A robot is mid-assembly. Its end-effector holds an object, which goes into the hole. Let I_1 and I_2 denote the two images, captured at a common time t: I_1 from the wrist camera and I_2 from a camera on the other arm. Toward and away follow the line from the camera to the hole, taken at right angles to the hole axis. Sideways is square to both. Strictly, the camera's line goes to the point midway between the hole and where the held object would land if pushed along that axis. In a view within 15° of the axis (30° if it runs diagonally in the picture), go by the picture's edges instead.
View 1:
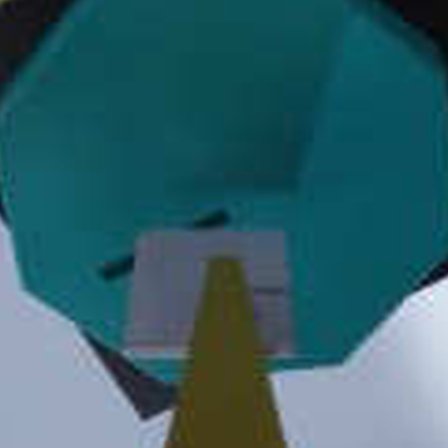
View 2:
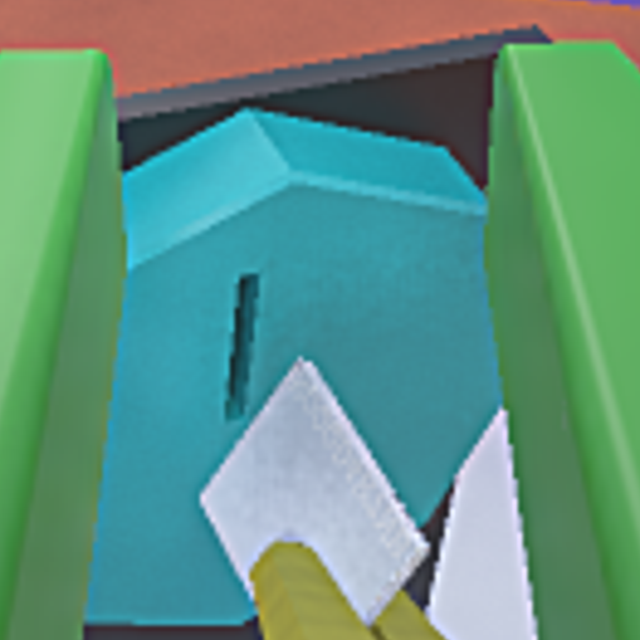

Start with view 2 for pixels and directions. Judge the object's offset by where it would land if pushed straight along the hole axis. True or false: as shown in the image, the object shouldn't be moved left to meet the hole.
True
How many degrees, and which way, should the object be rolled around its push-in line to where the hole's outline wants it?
29° counterclockwise.
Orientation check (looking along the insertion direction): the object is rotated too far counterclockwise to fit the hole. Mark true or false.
False
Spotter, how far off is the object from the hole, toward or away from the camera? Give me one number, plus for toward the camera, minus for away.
-8.8 mm
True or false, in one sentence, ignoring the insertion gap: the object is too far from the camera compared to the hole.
True, it is too far from the camera.
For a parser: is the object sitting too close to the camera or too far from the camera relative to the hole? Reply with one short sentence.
It is too far from the camera.
